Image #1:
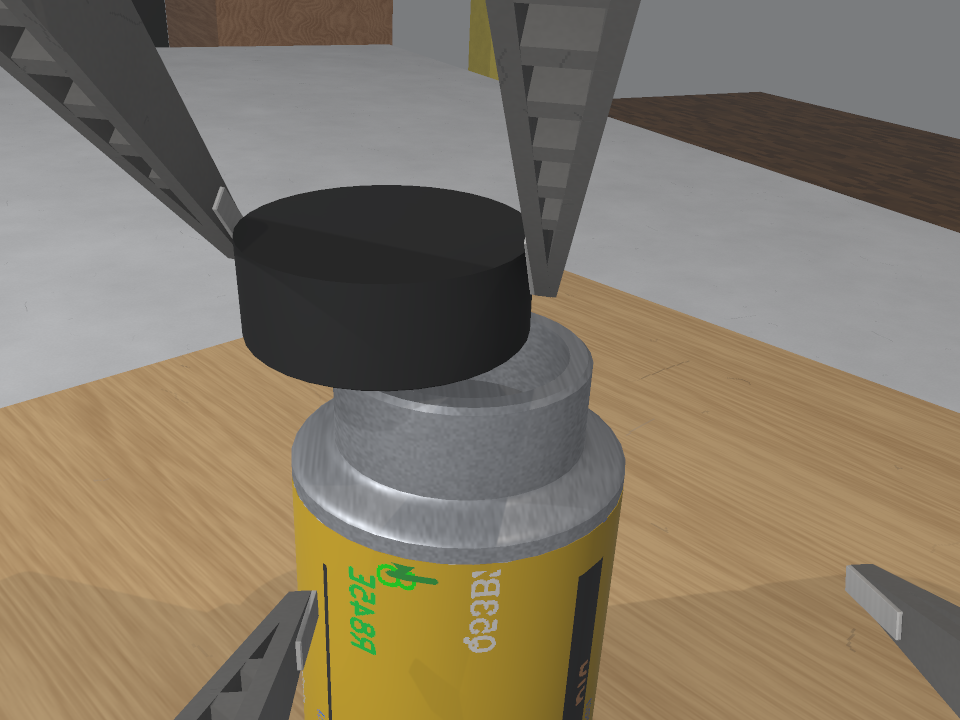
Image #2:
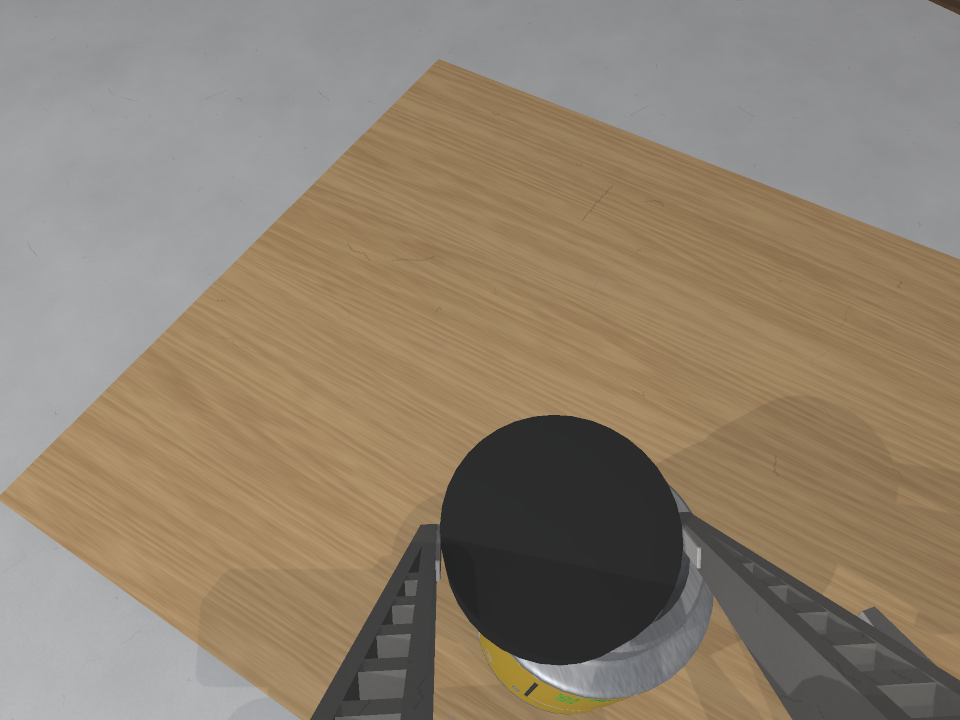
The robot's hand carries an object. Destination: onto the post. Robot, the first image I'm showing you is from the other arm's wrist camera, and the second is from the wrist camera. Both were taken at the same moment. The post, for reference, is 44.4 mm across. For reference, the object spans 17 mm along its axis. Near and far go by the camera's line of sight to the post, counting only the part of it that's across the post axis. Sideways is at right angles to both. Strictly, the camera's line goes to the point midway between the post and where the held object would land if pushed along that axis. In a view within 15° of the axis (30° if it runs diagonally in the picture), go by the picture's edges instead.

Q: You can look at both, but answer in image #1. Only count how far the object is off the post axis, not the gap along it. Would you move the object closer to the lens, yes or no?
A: Yes

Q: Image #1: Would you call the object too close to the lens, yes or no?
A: No

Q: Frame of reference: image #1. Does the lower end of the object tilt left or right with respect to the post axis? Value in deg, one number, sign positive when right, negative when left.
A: 1.2

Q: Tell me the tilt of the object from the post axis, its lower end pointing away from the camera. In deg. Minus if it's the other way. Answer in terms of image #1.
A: 1.4
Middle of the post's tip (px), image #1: (463, 347)
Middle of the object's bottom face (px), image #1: (388, 323)
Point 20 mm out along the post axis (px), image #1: (468, 235)
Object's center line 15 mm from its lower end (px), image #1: (386, 240)
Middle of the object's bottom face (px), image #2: (552, 546)
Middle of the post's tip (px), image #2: (609, 546)
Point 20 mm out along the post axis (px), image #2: (627, 519)
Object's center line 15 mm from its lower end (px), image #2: (559, 528)
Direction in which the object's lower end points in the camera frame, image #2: [0.00, 0.49, 0.87]
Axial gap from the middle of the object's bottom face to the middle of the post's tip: 3 mm
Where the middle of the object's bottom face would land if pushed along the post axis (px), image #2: (551, 549)
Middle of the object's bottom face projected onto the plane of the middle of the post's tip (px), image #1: (388, 337)

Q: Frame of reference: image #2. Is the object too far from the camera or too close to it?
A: Too close to the camera, by 8 mm.

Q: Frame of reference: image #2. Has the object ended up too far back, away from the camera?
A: No
